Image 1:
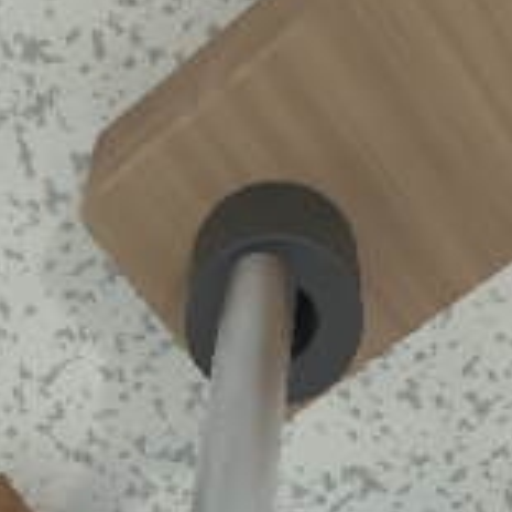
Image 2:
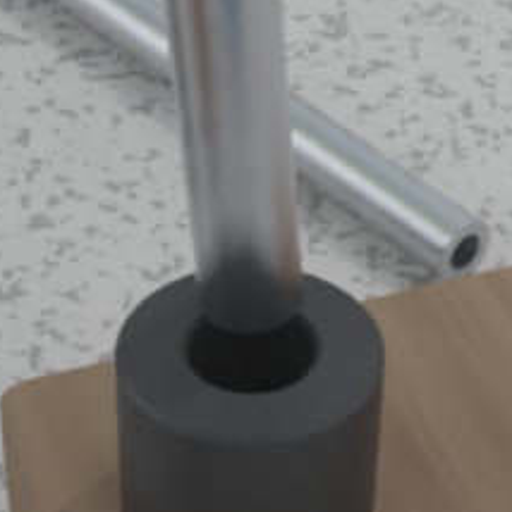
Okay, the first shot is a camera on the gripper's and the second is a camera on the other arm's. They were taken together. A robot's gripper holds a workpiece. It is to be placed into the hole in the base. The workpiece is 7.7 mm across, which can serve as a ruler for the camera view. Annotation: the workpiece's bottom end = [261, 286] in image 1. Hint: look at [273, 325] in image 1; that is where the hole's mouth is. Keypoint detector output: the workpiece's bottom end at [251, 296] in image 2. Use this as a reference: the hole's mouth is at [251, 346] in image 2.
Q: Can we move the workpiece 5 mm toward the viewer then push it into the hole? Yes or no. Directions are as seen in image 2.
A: No. Tilt the workpiece's back end 5° to the right and 4° away from the viewer, pivoting on its leading end. Then make that move, and slide it straight in.
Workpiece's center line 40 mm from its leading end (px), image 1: [233, 500]
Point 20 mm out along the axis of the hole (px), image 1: [274, 408]
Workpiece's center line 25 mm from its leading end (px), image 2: [225, 31]
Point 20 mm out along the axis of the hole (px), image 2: [255, 128]
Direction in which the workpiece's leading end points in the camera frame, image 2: [-0.08, 0.72, 0.69]
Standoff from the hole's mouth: 1 mm
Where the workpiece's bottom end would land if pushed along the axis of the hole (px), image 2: [251, 303]
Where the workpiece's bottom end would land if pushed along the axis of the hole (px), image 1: [261, 284]
